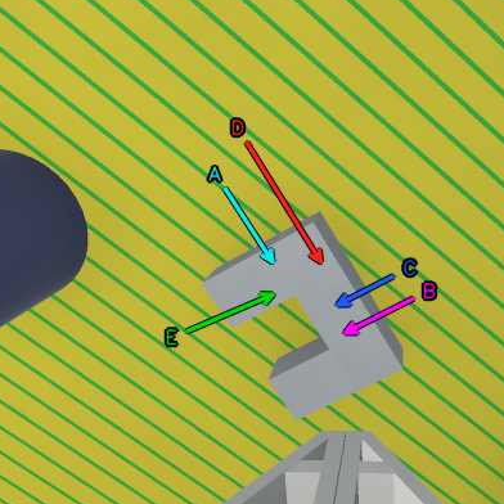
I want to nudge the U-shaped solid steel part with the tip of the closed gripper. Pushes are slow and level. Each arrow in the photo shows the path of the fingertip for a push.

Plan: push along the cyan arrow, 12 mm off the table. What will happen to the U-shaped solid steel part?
It slides along with almost no turn.
